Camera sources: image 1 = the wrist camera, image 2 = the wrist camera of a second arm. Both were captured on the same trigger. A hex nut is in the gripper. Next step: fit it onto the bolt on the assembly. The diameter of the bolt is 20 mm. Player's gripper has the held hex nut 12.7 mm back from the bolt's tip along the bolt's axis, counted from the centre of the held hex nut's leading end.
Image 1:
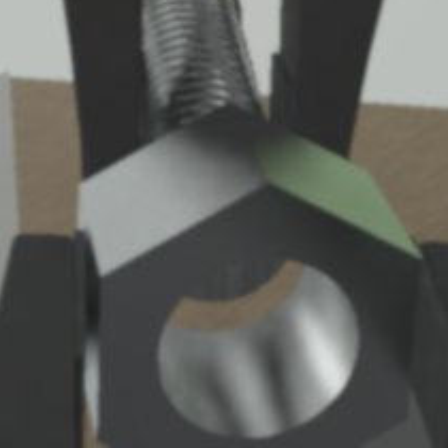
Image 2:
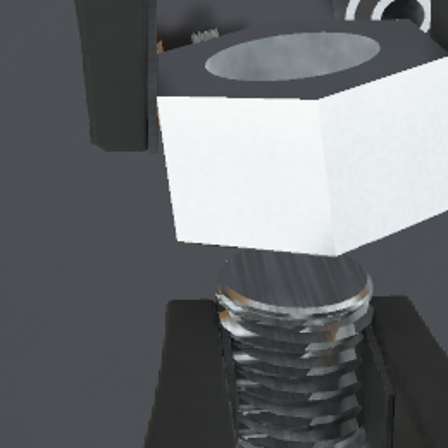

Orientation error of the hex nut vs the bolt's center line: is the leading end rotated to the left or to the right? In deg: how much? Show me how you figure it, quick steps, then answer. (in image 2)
Leading end at (308, 193)
10 mm back along its center line: (298, 112)
If it were straight, that would be at (309, 112)
The difference has a component of 10.8 px to the left
At about 8.64 px/mm, that's 10.8 / 8.64 = 1.2 mm
Its rear end leans asin(1.2 / 10) = 7° that way, so its leading end points to the right
=> 7° right

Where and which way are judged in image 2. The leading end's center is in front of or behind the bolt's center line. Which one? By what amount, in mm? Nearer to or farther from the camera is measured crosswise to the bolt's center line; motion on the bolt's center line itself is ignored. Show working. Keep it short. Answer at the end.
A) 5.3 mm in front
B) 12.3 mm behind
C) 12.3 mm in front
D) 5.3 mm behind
Image 2: leading end at (308, 193), bolt at (293, 273)
Image 1: leading end at (220, 252), bolt at (215, 234)
Let g be the gap along the axis, d the offset away from image 2's camera, and s the offset to the right in image 2
s ≈ 1.7 mm
In image 2 it looks 9.2 mm out along the axis: 0.9 g + 0.43 d = 9.2
In image 1 it looks 2.0 mm out along the axis: 0.53 g + 0.8 d - 0.29 s = 2.0
Solving: g = 12.8 mm, d = -5.3 mm
=> A

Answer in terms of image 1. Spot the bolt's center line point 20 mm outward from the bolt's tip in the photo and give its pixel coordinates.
(233, 337)

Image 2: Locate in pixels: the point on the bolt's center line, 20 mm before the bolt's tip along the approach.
(295, 120)

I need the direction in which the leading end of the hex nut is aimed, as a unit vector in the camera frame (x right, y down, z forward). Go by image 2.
[0.14, 0.98, 0.16]

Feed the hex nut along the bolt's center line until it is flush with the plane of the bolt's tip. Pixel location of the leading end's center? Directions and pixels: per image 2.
(307, 293)

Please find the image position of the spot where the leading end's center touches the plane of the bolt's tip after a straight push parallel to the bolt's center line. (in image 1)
(210, 192)
